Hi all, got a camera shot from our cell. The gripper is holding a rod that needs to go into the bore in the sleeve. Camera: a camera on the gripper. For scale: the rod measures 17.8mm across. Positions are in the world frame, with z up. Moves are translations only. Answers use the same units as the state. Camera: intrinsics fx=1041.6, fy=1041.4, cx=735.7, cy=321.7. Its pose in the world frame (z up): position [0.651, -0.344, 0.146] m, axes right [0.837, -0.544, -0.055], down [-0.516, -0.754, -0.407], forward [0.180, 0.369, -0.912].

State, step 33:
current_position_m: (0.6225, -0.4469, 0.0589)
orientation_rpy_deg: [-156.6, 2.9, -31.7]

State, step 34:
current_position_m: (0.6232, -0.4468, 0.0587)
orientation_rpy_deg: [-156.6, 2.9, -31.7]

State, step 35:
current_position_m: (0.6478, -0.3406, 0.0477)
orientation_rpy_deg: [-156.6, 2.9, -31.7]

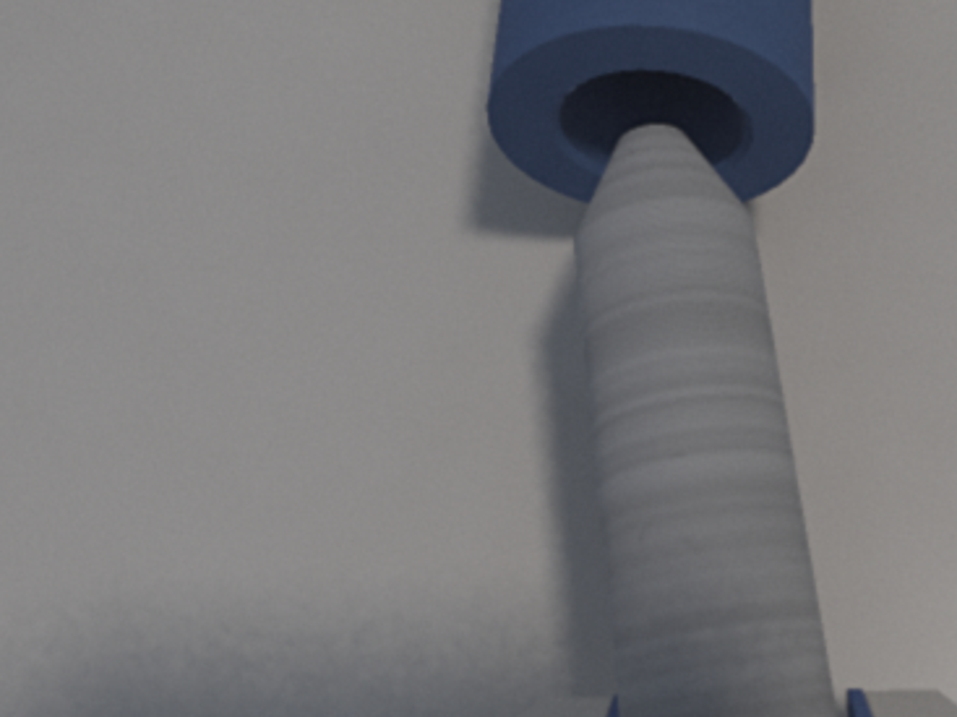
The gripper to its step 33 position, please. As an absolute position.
(0.6225, -0.4469, 0.0589)

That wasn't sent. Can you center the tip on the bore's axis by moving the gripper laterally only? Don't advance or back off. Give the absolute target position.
(0.6475, -0.3404, 0.0457)
